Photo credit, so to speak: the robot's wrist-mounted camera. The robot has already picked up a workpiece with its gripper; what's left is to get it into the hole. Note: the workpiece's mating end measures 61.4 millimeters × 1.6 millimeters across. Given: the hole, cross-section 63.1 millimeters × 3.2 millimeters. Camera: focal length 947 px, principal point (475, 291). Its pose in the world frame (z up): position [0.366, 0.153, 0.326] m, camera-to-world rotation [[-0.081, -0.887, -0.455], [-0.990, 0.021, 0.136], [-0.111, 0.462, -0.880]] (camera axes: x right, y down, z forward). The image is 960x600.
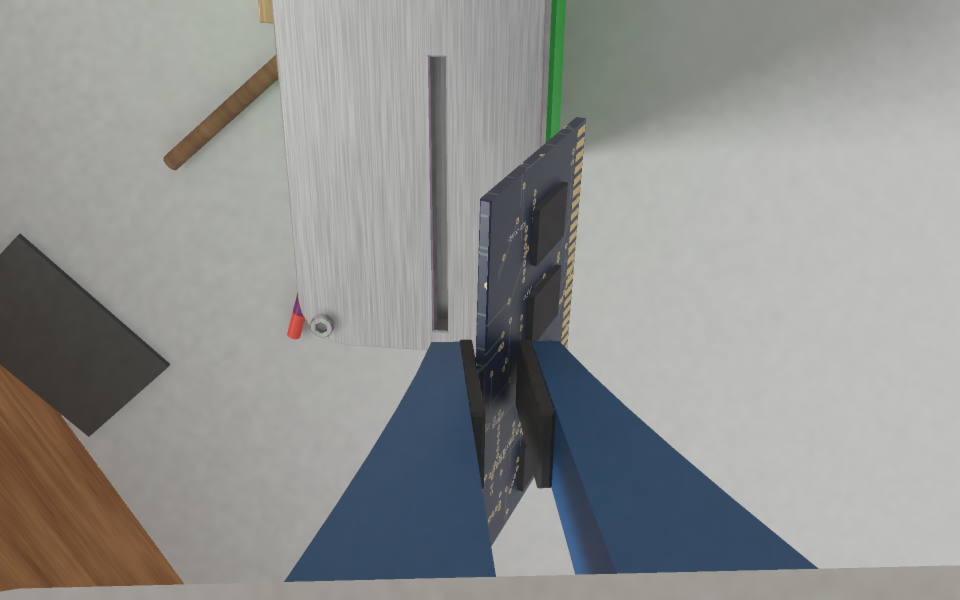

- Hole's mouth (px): (439, 204)
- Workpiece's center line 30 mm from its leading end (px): (499, 377)
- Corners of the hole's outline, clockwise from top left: (429, 57), (445, 57), (447, 331), (433, 330)
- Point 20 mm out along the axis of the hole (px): (424, 243)
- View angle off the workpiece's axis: 33°
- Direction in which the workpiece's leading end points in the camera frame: [0.41, -0.43, 0.81]
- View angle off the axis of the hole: 24°
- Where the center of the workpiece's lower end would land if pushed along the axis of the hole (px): (572, 198)
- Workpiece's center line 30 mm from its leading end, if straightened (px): (562, 386)
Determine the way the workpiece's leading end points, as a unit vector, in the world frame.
[-0.02, -0.31, -0.95]
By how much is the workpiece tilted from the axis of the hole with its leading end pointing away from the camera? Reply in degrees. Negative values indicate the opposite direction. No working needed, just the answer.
-4
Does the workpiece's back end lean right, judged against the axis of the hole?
No
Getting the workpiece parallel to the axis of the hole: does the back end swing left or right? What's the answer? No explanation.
Right
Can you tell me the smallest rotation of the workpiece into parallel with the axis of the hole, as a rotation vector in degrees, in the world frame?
[18, -1, 0]
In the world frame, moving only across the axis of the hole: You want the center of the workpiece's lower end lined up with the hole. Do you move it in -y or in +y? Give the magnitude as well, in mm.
+y, 28.6 mm
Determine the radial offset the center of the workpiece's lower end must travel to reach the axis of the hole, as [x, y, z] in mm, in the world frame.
[-0.3, 28.6, 0.0]
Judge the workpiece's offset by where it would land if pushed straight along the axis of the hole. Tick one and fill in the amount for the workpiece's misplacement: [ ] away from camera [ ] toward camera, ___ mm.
Toward camera, 7.9 mm
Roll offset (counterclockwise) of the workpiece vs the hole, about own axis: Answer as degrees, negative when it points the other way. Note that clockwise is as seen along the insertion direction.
-1
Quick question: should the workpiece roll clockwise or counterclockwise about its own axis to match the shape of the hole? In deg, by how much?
Counterclockwise, 1°
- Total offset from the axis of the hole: 28.6 mm
